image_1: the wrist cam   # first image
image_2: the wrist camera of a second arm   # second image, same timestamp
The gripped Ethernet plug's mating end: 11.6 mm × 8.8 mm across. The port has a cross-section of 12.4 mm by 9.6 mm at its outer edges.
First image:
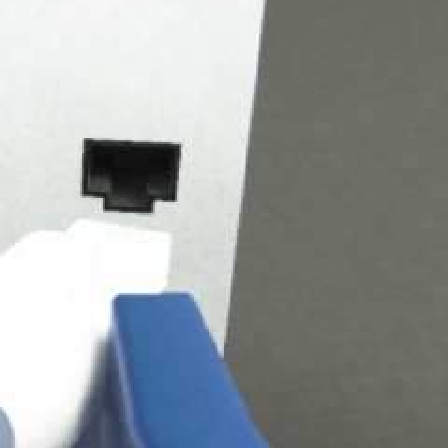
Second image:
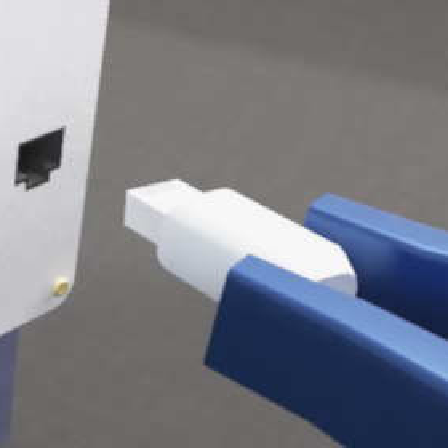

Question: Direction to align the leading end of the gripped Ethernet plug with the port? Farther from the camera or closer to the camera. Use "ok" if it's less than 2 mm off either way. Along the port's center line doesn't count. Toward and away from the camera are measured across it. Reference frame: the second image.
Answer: ok
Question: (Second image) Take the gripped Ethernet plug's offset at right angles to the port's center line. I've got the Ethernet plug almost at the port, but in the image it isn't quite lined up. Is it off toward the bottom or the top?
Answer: top
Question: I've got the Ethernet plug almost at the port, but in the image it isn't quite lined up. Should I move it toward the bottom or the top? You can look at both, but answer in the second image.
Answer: bottom
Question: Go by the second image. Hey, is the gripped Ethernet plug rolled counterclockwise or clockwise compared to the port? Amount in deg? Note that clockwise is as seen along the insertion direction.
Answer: 0°
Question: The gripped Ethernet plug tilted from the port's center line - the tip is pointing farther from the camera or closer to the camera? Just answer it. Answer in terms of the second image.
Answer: Farther
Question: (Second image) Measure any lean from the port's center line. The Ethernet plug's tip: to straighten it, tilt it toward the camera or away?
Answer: Toward, by 17°.
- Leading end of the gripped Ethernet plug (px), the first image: [123, 251]
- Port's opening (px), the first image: [130, 170]
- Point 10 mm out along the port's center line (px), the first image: [128, 197]
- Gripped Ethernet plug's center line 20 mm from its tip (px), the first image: [65, 311]
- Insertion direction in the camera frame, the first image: [0.13, -0.48, 0.87]
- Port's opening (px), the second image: [39, 156]
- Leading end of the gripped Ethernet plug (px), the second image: [150, 201]
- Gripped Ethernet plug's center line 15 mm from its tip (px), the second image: [197, 229]
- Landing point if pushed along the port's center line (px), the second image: [40, 152]
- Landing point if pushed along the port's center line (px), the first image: [130, 164]
